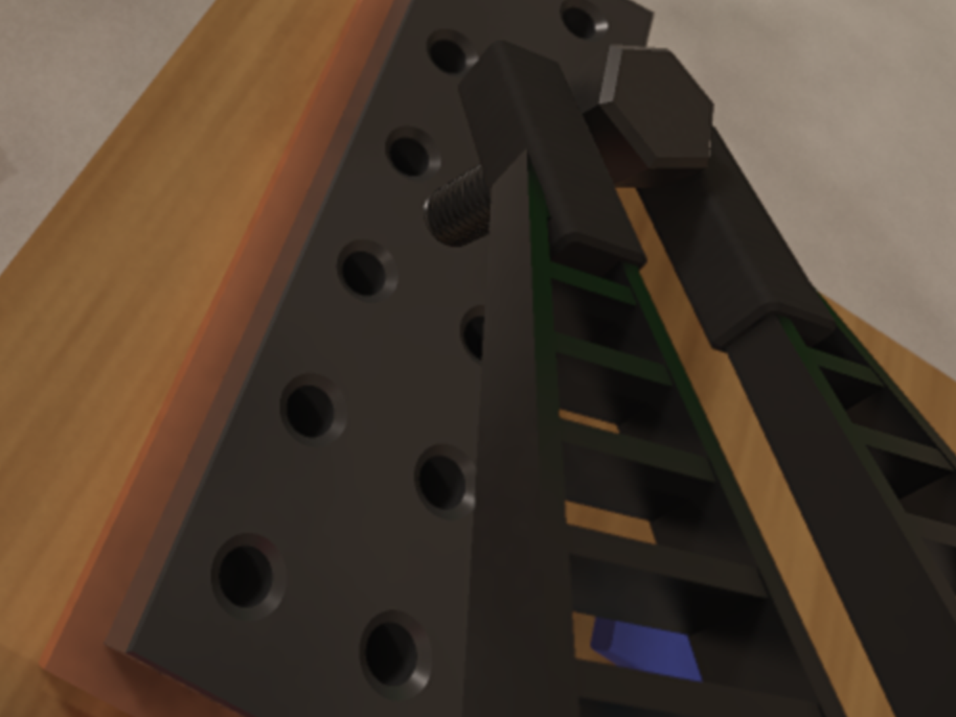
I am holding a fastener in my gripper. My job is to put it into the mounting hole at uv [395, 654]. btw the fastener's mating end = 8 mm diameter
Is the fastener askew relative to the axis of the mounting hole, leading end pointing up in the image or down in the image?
up
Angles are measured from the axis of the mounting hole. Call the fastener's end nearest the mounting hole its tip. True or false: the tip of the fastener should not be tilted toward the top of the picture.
True
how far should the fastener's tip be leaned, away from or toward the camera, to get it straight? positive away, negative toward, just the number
+4.7°
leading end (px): (448, 218)
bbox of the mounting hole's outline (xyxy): [369, 622, 422, 687]
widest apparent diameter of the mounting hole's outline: 66 px
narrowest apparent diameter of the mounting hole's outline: 52 px
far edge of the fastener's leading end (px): (472, 214)
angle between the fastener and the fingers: 66.9 deg
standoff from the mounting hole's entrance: 44 mm
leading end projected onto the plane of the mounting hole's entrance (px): (329, 308)
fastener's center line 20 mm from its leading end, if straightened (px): (533, 154)
